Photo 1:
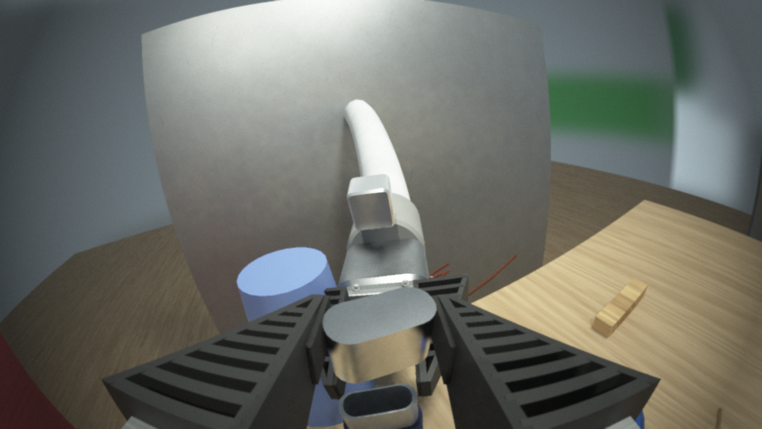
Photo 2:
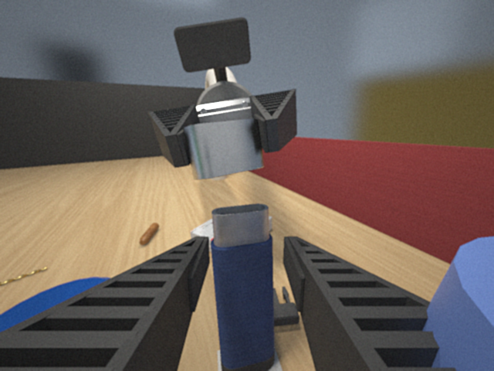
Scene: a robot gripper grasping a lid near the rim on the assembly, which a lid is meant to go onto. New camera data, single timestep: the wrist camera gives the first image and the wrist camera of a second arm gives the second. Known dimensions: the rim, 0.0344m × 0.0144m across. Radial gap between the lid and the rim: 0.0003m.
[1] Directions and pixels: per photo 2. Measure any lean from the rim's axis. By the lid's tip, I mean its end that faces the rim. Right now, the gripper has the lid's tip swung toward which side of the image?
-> Right
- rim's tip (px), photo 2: (240, 209)
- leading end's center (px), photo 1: (380, 355)
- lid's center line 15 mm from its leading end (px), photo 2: (225, 144)
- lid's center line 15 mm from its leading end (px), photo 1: (380, 332)
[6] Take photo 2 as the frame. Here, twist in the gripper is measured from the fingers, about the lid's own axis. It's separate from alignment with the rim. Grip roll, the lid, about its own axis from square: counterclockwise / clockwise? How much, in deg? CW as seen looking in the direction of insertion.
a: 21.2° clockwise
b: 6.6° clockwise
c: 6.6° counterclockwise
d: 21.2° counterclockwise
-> d
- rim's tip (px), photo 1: (377, 401)
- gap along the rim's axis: 24 mm
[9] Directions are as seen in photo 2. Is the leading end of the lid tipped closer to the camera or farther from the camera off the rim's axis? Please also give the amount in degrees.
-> 3.1° closer
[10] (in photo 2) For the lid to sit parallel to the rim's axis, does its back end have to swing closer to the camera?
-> yes
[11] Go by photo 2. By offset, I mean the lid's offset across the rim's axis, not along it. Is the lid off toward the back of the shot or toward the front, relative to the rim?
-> Toward the front
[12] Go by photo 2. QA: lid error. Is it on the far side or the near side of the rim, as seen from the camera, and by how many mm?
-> Near side, 8 mm
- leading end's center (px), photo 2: (230, 172)
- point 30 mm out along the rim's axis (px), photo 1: (367, 363)
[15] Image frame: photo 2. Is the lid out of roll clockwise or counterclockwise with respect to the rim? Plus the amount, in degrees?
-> 12.3° counterclockwise
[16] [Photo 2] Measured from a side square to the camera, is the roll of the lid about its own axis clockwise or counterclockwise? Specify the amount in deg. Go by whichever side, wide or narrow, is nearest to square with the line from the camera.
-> 17.5° counterclockwise
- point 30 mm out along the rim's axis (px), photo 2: (237, 159)
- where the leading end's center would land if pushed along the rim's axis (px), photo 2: (233, 214)
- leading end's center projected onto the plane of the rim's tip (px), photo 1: (387, 386)
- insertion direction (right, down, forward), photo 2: [0.04, 0.98, 0.20]
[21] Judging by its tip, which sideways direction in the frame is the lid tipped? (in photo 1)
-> Left
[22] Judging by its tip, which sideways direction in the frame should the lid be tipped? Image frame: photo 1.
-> Right
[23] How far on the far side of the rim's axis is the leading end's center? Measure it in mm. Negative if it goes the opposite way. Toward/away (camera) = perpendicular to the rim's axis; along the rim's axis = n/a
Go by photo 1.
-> 7
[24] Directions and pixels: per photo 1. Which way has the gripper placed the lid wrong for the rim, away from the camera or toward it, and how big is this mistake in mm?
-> Away from the camera, 7 mm.
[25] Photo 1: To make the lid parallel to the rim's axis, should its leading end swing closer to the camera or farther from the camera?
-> closer
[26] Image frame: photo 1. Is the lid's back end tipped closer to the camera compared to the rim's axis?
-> yes
